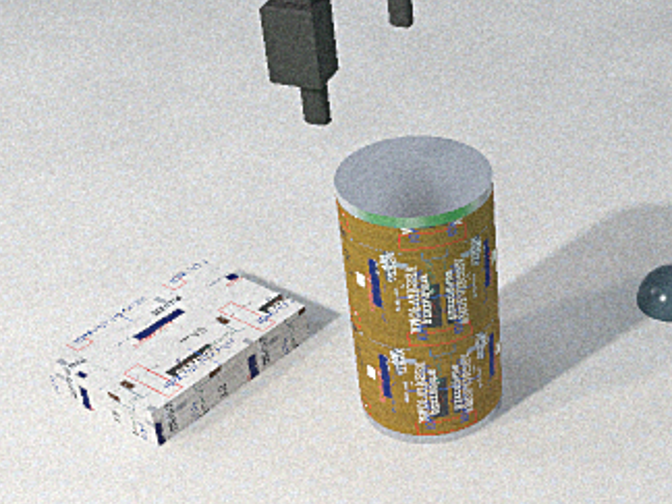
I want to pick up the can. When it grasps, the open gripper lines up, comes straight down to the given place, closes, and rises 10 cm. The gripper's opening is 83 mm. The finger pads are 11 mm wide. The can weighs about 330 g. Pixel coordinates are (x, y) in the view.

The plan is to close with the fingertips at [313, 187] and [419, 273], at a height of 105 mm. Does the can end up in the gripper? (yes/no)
no
